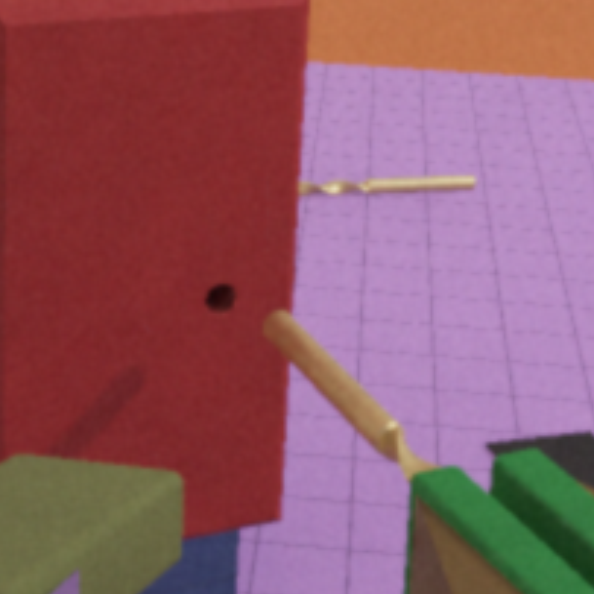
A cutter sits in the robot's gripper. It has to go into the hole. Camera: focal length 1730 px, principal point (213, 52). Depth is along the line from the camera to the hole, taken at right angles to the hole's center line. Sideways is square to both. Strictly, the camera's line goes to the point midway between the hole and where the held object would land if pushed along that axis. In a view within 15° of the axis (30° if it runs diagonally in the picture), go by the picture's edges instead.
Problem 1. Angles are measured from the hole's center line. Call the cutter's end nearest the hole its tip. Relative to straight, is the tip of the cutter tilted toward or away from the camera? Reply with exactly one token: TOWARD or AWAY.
TOWARD
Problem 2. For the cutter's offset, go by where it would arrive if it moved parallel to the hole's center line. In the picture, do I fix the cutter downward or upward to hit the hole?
Fix it downward in the picture.
